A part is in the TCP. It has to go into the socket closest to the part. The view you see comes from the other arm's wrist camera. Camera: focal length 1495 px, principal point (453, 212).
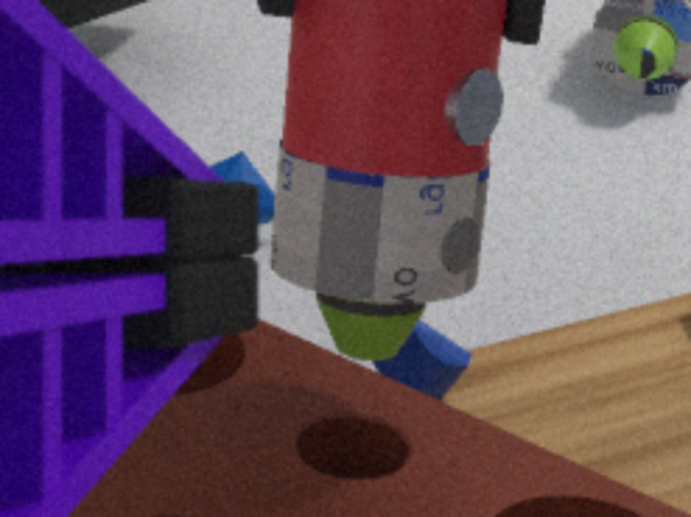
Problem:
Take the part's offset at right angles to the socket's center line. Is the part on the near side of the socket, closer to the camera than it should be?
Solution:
No

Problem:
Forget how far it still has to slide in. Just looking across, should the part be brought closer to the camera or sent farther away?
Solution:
closer

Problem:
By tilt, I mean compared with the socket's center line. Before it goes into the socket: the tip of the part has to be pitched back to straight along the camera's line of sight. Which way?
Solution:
Away from the lens
